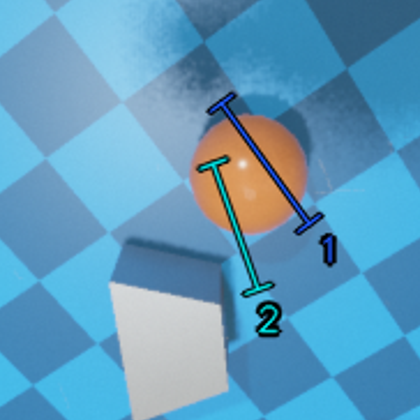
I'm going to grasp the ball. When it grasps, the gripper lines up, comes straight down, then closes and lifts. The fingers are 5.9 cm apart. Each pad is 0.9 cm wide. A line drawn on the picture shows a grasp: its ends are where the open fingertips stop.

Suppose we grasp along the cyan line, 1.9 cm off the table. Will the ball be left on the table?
Yes.
